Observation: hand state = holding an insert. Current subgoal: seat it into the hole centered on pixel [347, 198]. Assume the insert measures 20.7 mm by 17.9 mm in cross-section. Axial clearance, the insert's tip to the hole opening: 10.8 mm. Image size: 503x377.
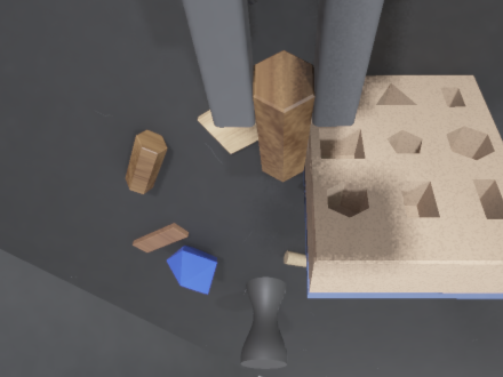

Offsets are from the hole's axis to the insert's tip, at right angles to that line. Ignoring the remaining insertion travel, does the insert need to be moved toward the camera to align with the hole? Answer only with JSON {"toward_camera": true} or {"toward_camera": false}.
{"toward_camera": true}
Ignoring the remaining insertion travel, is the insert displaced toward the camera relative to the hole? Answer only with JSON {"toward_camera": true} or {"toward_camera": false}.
{"toward_camera": false}
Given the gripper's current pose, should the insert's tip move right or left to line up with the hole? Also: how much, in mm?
Right, 30 mm
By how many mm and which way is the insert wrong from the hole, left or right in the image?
30 mm left
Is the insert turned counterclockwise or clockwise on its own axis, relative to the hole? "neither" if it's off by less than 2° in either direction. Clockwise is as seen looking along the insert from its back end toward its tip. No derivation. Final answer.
neither
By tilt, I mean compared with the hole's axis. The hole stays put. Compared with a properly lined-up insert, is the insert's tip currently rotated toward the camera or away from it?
The tip is rotated 18° away from the camera.
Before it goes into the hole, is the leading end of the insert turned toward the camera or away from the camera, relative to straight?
away
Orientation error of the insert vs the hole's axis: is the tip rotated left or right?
Left
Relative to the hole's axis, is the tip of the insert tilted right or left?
Left
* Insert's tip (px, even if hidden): [282, 160]
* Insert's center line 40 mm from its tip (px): [283, 100]
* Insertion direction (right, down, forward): [0.01, 0.47, 0.88]
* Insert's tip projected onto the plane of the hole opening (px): [283, 177]
